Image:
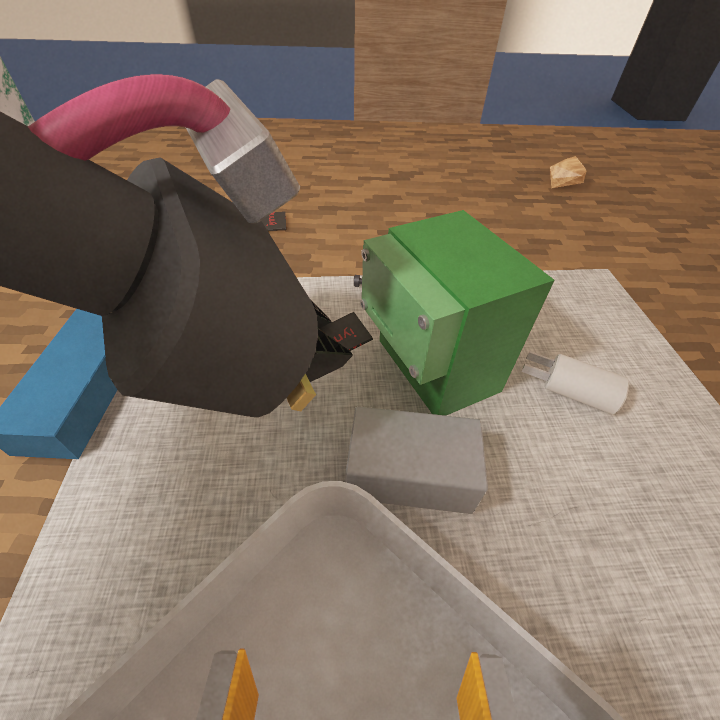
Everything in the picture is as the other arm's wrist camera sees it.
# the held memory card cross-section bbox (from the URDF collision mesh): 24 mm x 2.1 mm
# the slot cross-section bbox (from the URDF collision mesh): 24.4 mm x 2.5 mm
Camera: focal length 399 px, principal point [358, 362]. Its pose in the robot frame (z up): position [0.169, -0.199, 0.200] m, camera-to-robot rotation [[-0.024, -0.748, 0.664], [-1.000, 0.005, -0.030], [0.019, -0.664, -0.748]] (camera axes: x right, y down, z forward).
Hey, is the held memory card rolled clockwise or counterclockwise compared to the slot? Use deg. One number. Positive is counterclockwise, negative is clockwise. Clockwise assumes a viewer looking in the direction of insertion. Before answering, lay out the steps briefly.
Across its leading end, its midline runs from [354, 312] to [372, 338]
Matched to the slot, that would run from [354, 312] to [372, 338]
So it's rolled about 0°
So: 0

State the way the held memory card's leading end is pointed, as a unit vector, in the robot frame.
[0.41, -0.89, 0.20]

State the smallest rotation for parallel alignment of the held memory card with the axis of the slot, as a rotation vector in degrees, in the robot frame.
[11, 5, 0]

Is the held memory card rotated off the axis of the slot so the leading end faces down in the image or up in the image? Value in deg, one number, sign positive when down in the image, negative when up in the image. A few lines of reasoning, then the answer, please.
Leading end at [363, 325]
10 mm back along its center line: [347, 332]
If it were straight, that would be at [347, 330]
The difference has a component of 2.6 px down in the image
At about 1.76 px/mm, that's 2.6 / 1.76 = 1.5 mm
Its tail end leans asin(1.5 / 10) = 9° that way, so its leading end points up in the image
So: -9

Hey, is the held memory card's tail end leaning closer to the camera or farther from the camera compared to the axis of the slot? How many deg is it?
8° farther

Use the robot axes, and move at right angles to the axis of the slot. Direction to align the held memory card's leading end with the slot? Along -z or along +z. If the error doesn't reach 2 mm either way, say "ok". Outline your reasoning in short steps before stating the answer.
Move down in the image ≈ 0.8 mm, along [-0.66, -0.30, -0.69]
Move farther from the camera ≈ -9.4 mm, along [0.62, 0.28, -0.73]
z: 0.8 × -0.69 + -9.4 × -0.73 = 6.3 mm
So: +z

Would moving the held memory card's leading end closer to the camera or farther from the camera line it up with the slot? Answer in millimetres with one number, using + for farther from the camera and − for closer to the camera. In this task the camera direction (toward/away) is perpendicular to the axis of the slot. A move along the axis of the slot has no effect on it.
-9.4

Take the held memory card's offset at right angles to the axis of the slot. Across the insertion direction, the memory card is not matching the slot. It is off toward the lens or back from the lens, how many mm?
Back from the lens, 9.4 mm.

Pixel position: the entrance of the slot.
[381, 320]

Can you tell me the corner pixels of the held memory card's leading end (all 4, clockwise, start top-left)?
[353, 311], [372, 337], [373, 339], [354, 313]

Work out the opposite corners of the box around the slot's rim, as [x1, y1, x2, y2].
[371, 306, 392, 336]

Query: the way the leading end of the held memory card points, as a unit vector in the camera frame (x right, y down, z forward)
[0.88, -0.45, 0.15]

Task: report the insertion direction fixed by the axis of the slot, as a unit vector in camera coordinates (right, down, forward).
[0.90, -0.31, 0.30]

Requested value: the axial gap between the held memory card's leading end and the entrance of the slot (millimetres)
7.8

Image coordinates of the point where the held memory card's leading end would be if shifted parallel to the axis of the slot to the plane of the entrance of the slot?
[375, 321]

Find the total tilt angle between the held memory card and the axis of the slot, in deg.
12
